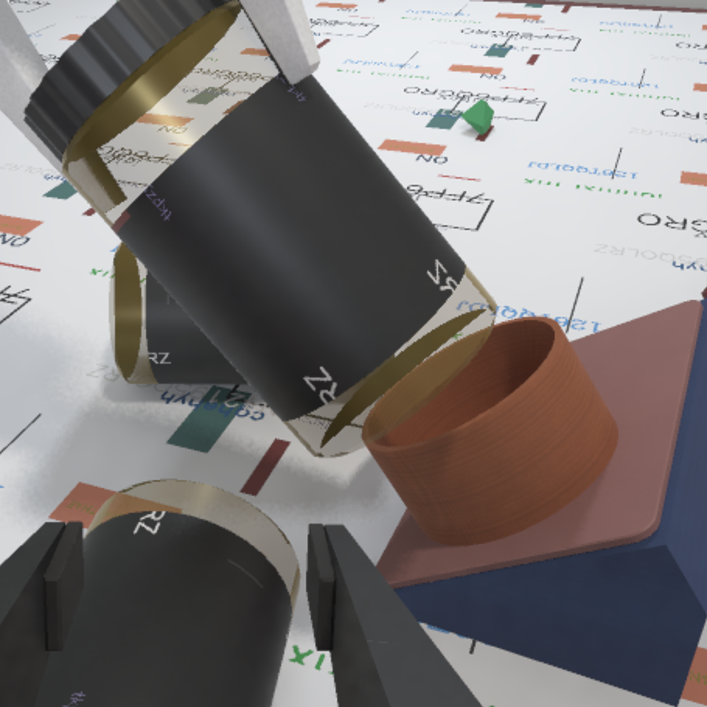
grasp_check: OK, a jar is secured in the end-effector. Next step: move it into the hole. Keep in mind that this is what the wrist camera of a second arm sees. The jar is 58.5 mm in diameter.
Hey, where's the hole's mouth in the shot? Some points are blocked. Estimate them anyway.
(457, 380)

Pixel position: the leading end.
(404, 381)

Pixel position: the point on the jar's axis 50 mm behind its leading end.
(272, 226)

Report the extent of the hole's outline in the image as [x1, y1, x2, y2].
[367, 320, 554, 446]

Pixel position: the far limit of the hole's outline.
(438, 354)

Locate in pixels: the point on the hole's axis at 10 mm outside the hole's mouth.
(440, 353)

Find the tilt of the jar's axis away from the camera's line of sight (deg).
75°

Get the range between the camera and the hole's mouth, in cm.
27.5 cm

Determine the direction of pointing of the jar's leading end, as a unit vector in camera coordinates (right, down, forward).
[0.65, 0.74, 0.17]

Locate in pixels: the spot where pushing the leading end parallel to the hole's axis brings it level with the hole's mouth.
(449, 452)

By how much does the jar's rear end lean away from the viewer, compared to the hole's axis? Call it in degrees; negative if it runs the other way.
3

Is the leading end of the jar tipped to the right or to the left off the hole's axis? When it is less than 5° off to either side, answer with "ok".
right

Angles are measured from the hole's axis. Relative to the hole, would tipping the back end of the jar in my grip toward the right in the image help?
Yes

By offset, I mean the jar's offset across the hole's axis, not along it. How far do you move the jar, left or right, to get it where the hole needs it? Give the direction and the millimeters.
12.0 mm right

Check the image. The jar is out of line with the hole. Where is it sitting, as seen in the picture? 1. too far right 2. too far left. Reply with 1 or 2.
2

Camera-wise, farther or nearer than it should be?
Nearer

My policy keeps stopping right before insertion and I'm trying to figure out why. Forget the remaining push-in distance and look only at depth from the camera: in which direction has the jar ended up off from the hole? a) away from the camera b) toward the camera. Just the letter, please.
b
